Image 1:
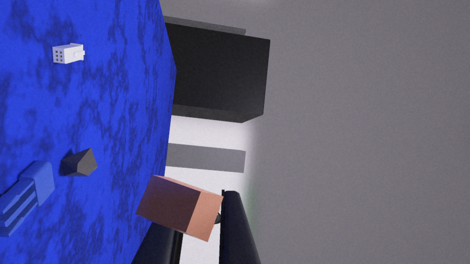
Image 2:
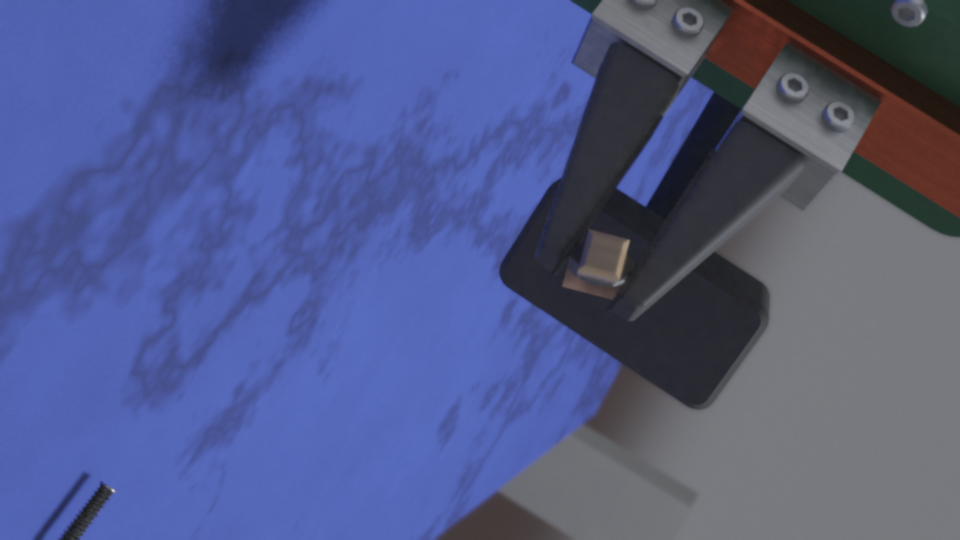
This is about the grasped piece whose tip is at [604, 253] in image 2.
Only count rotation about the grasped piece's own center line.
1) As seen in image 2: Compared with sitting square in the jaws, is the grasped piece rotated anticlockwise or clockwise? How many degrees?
19° anticlockwise
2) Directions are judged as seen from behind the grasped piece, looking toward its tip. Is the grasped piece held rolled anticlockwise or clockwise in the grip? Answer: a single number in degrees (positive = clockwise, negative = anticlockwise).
19
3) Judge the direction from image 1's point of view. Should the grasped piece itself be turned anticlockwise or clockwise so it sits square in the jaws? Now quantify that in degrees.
19° anticlockwise
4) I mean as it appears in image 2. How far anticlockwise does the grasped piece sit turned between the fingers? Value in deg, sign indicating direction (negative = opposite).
19
